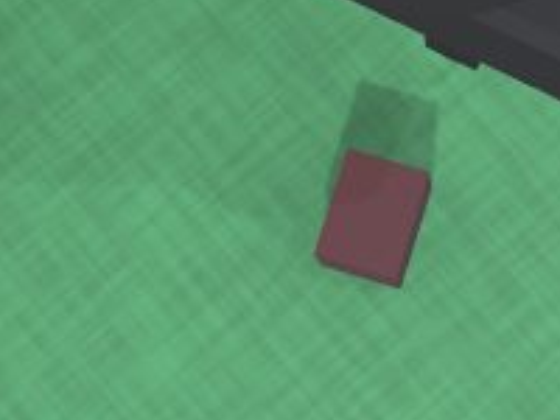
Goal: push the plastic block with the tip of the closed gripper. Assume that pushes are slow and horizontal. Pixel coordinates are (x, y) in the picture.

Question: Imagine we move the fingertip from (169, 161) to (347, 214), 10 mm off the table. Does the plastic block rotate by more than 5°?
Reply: No.
